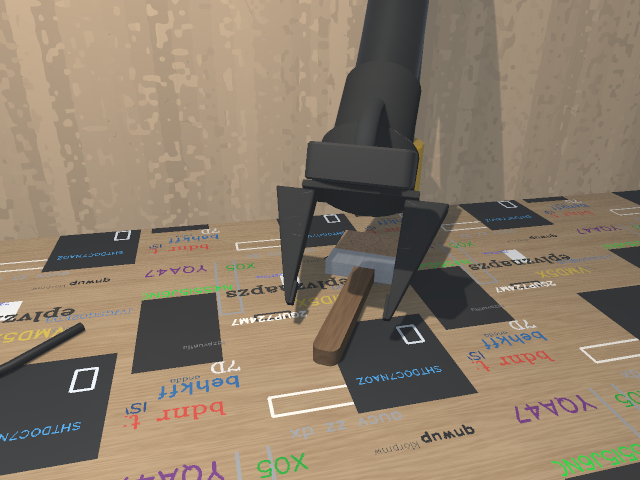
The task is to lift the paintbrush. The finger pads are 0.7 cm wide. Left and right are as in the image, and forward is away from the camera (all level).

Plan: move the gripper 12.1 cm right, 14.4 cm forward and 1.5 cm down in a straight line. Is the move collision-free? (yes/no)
no
